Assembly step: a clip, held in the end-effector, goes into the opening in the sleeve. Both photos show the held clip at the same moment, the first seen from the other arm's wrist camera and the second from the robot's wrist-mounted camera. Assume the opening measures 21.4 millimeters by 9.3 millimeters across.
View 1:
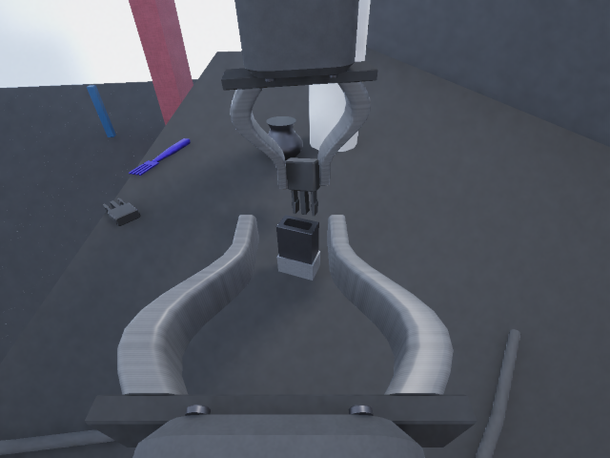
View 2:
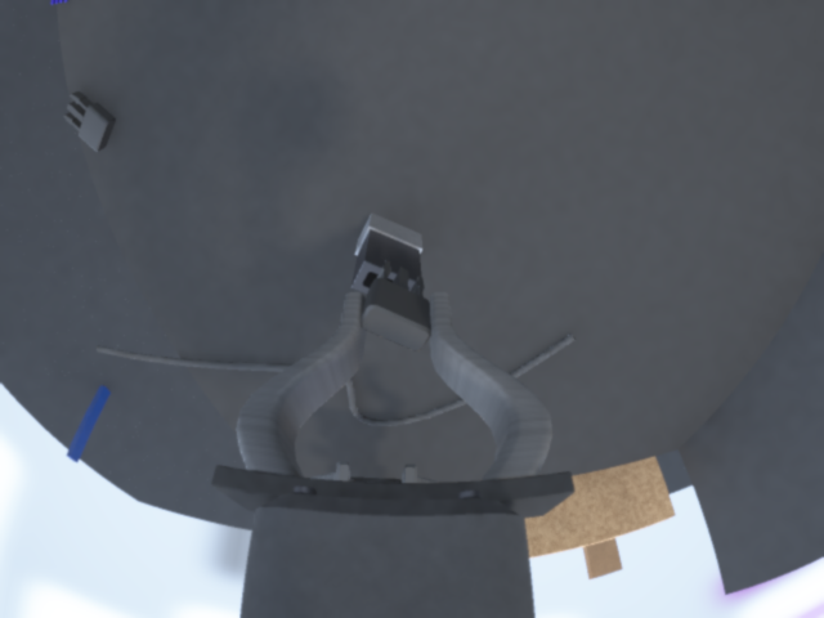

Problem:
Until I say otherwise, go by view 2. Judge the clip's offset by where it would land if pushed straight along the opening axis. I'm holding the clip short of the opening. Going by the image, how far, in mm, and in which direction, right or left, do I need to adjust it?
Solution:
6.5 mm, left
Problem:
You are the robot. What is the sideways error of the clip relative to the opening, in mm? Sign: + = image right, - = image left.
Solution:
+6.5 mm
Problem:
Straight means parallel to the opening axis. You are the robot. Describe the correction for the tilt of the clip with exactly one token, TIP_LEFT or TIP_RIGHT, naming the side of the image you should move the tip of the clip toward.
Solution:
TIP_LEFT
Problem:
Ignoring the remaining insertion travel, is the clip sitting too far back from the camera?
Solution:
No.
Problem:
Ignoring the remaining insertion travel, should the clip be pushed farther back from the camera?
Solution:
Yes.
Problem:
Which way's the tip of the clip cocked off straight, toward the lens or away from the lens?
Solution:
Away
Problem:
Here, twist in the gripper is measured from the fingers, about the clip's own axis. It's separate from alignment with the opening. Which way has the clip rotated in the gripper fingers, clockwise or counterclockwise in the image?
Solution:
Clockwise
